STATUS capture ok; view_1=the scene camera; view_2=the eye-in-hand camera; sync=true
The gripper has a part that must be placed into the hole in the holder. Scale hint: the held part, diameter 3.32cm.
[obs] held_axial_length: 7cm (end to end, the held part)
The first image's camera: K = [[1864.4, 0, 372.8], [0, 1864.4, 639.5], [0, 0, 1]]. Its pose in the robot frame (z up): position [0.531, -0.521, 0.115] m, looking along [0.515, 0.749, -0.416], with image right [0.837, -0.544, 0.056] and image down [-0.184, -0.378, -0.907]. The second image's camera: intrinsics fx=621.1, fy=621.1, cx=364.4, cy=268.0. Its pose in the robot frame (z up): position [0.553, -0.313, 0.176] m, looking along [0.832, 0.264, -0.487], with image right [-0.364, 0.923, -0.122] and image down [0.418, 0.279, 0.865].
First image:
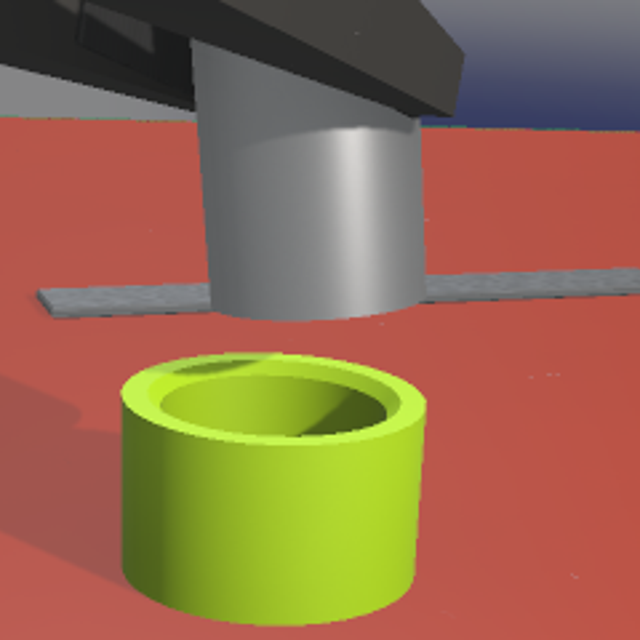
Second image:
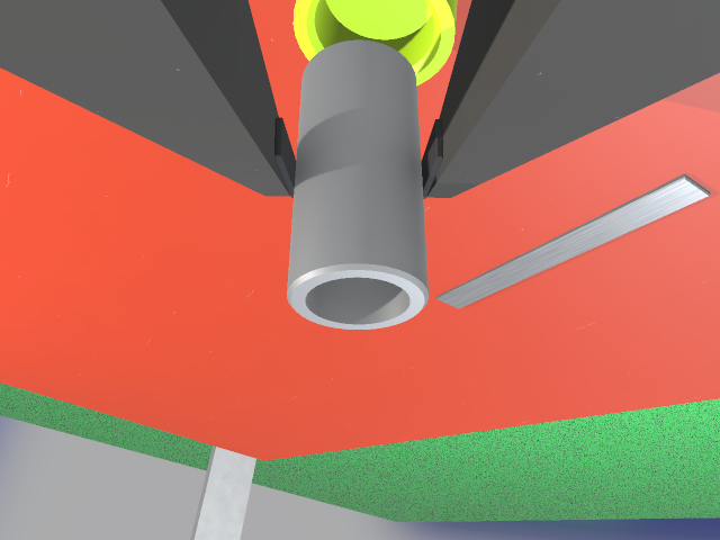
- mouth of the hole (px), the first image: [274, 395]
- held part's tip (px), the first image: [318, 299]
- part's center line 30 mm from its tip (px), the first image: [307, 97]
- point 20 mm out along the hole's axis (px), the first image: [279, 268]
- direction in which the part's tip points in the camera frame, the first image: [0.04, 0.93, 0.35]
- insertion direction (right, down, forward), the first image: [-0.06, 0.91, 0.42]
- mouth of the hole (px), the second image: [373, 33]
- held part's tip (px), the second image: [359, 86]
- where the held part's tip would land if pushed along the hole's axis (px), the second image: [365, 52]
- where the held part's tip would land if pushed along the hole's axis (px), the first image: [314, 389]
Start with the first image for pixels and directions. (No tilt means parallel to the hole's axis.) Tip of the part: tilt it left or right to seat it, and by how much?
Left by 5.7°
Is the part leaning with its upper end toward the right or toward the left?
Its upper end is leaning toward the left.
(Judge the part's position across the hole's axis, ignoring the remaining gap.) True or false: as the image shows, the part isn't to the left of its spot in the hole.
True
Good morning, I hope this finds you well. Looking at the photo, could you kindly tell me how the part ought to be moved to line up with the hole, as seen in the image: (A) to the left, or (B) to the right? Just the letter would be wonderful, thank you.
A
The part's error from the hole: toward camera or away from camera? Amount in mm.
Away from camera, 4.3 mm.
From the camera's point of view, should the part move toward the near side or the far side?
Toward the near side.
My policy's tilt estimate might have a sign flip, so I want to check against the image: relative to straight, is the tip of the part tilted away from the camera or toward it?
The tip is tilted toward the camera.
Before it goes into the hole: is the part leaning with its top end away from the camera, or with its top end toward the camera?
away
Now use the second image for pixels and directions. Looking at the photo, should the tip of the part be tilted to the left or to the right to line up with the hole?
To the right.
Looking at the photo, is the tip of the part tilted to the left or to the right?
To the left.
